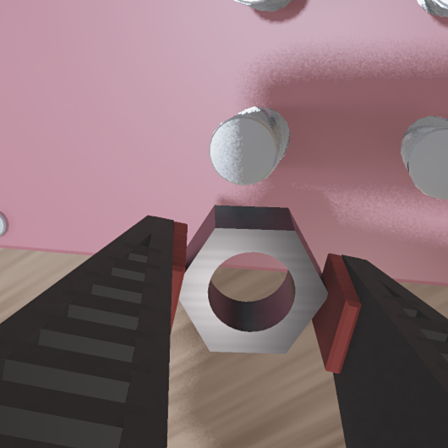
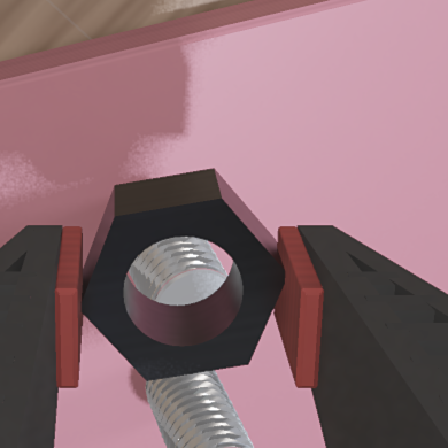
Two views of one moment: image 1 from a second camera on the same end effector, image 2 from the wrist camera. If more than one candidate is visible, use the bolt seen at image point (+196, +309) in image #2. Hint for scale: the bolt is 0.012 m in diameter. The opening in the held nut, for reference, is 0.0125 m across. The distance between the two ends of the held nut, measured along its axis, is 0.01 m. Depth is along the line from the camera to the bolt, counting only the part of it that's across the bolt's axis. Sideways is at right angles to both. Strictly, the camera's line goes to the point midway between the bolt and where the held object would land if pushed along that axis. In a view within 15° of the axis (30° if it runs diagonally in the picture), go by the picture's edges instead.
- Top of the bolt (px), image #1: [242, 151]
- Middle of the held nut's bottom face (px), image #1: [247, 264]
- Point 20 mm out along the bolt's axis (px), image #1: [223, 167]
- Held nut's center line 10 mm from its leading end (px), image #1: [251, 292]
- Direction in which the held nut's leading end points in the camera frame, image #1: [0.00, -0.32, 0.95]
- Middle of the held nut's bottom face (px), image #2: [178, 254]
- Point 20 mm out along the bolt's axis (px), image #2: [244, 399]
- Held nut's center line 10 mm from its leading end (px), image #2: [183, 291]
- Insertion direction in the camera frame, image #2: [-0.21, -0.41, 0.89]
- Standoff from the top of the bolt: 12.1 mm
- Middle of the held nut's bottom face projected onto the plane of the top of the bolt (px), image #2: [152, 208]
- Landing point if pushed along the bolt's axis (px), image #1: [257, 246]
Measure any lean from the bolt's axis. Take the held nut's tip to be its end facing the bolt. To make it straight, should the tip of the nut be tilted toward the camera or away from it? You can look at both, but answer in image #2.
The tip should be tilted 11° toward the camera.
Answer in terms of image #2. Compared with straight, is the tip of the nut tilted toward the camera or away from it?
The tip is tilted 11° away from the camera.
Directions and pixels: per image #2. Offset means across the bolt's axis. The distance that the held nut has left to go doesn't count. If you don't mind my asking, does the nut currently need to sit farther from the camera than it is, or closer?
farther
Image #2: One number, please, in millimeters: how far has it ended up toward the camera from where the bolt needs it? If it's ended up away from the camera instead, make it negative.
+16.3 mm
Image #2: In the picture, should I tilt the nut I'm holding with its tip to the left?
Yes
